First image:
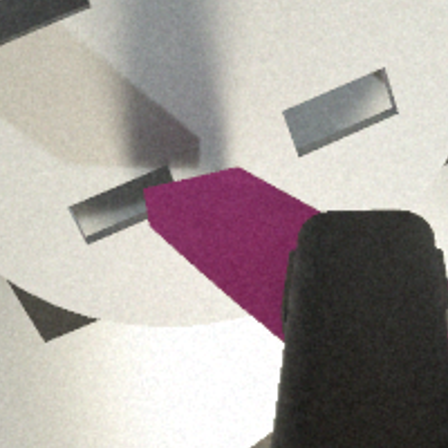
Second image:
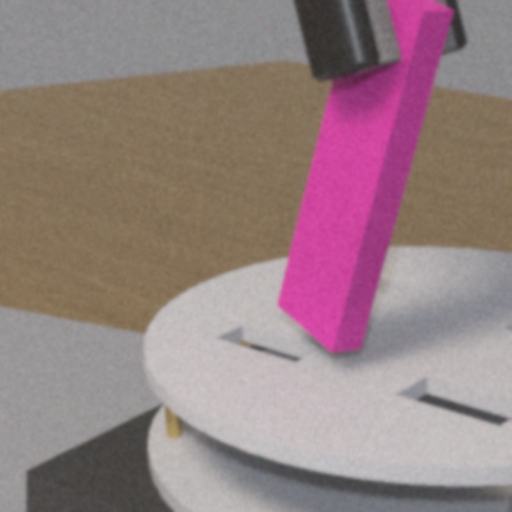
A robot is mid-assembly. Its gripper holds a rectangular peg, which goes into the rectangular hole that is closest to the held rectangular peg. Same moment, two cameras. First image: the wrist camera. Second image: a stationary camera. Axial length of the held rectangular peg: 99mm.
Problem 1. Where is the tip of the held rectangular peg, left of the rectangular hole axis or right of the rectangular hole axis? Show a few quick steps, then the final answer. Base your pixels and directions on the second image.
Tip at (317, 326), rectangular hole at (268, 343)
Gap along the axis ≈ 9.5 mm
Pushed straight in, it lands at (318, 358)
Its miss has a component of 49.7 px right
Scale that way ≈ 3.57 px/mm
Offset = 49.7 / 3.57 = 13.9 mm
Answer: right
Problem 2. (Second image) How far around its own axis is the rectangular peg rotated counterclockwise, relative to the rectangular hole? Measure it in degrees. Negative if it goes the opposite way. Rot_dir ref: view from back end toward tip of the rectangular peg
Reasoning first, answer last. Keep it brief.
Across its tip, its midline runs from (303, 328) to (332, 325)
Matched to the rectangular hole, that would run from (307, 330) to (328, 322)
So it's rolled about 16° clockwise
Answer: -16
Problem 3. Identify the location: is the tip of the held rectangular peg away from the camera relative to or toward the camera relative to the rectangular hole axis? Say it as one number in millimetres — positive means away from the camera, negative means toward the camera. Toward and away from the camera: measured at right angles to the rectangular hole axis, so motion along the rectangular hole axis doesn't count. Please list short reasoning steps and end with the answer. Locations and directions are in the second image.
The second image: tip at (317, 326), rectangular hole at (268, 343)
The first image: tip at (194, 195), rectangular hole at (126, 205)
Let g be the gap along the axis, d the offset away from the second image's camera, and s the offset to the right in the second image
s ≈ 13.9 mm
In the second image it looks 4.5 mm out along the axis: 0.92 g + 0.38 d - 0.01 s = 4.5
In the first image it looks 1.5 mm out along the axis: 0.46 g - 0.59 d - 0.67 s = 1.5
Solving: g = 9.5 mm, d = -10.9 mm
Answer: -10.9
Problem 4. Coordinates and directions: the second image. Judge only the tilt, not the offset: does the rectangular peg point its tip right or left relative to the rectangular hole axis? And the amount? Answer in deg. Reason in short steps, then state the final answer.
Tip at (317, 326)
50 mm back along its center line: (360, 164)
If it were straight, that would be at (314, 155)
The difference has a component of 45.4 px right
At about 3.78 px/mm, that's 45.4 / 3.78 = 12.0 mm
Its back end leans asin(12.0 / 50) = 14° that way, so its tip points left
Answer: 14 degrees left
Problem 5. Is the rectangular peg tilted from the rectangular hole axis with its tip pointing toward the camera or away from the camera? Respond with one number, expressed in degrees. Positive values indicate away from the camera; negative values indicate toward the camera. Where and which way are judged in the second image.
5
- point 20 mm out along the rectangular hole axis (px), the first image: (135, 242)
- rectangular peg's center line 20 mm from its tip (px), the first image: (226, 218)
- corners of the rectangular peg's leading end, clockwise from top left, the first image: (143, 188), (238, 166), (242, 202), (149, 226)
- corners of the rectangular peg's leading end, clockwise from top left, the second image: (276, 305), (304, 302), (360, 349), (332, 352)
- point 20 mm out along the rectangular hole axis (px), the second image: (266, 278)
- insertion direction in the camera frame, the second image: [0.07, 0.97, 0.24]
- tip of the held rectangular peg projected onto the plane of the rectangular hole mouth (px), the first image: (187, 180)
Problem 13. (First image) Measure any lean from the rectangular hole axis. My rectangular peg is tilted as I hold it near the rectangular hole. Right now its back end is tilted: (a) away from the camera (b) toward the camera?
b
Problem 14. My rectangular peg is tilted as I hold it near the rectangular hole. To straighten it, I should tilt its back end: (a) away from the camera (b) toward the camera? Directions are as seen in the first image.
a
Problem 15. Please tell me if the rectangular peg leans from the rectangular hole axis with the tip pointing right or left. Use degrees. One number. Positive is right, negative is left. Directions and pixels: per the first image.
-14
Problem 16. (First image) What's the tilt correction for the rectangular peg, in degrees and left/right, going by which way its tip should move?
14° right
